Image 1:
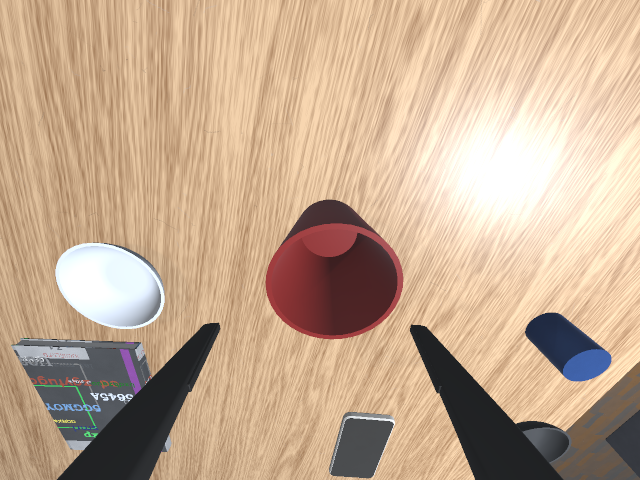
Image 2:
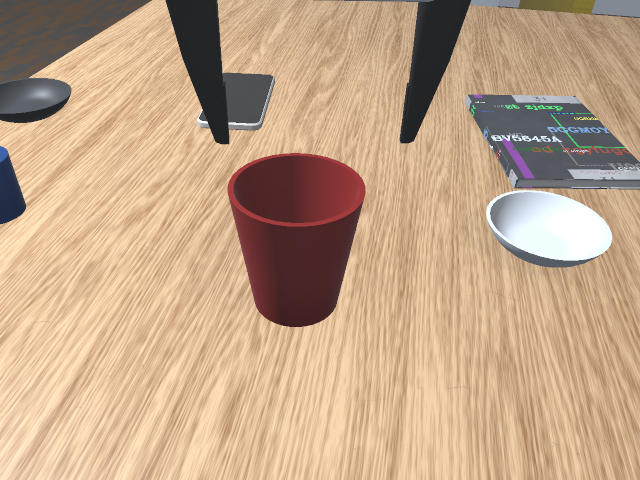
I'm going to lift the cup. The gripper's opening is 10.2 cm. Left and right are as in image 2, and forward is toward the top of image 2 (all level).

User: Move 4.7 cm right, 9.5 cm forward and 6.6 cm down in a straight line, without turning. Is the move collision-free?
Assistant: Yes
